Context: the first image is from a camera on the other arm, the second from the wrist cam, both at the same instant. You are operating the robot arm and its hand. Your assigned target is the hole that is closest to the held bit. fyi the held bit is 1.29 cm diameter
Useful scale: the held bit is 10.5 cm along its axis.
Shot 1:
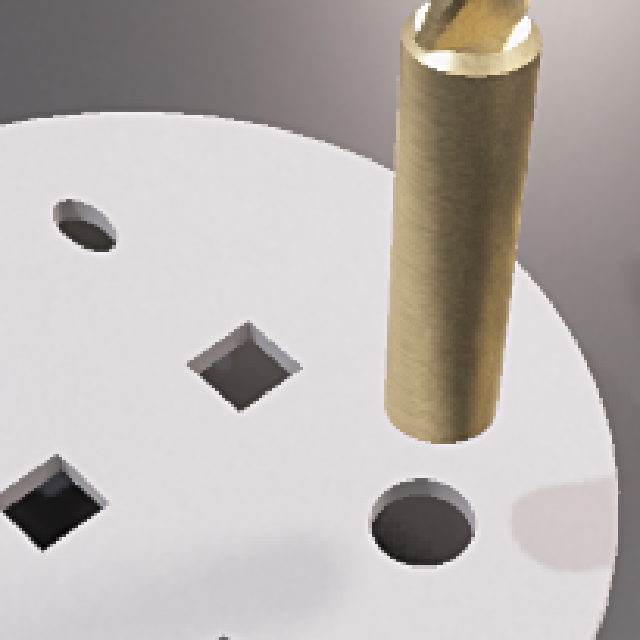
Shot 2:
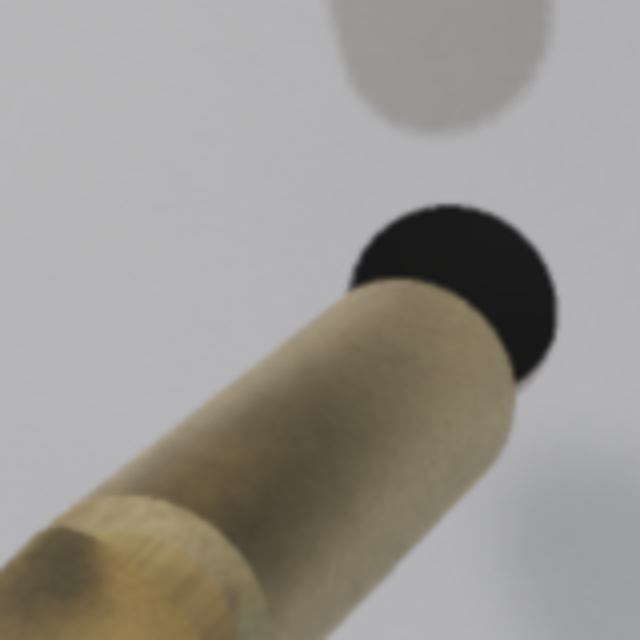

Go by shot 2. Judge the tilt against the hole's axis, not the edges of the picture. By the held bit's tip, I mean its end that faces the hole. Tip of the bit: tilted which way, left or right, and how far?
9.5° to the right
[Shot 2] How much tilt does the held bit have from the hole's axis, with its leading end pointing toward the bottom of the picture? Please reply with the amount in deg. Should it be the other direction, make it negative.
+0.2
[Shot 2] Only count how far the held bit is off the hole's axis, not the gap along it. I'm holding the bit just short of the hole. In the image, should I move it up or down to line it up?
down
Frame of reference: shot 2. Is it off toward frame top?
Yes
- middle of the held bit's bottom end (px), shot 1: (439,413)
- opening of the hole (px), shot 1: (422,522)
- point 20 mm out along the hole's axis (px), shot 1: (430,424)
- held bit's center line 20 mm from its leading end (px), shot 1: (452,269)
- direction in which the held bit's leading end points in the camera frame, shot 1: [-0.02, 0.61, 0.79]
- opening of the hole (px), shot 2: (451,311)
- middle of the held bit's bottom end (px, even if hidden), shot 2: (412,387)
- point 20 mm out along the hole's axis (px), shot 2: (416,393)
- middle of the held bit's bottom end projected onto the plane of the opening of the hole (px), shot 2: (451,296)
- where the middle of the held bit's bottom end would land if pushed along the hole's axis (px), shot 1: (430,523)
